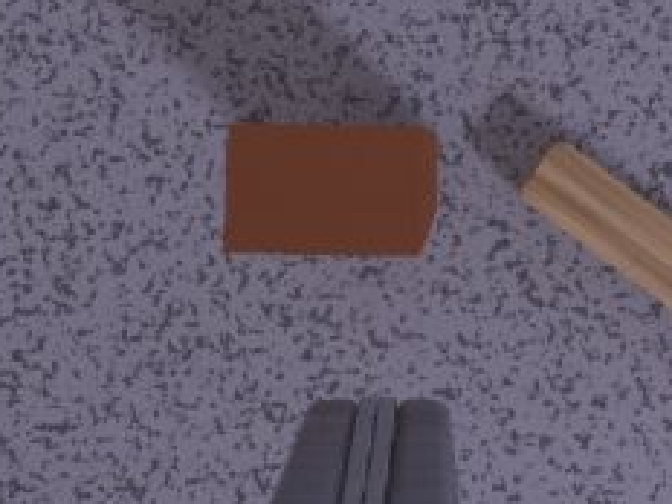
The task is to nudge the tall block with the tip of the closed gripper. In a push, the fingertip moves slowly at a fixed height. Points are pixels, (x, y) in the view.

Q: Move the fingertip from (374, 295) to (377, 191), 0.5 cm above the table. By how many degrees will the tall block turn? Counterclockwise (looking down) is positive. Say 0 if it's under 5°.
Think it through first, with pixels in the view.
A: In the view, it goes mostly up.
The center of mass is at (358, 178). Projected to the push's height, it's at (378, 172).
The push's line passes through the center of mass.
Pushing up, through the center of mass, slides it with almost no turn.
Answer: 0
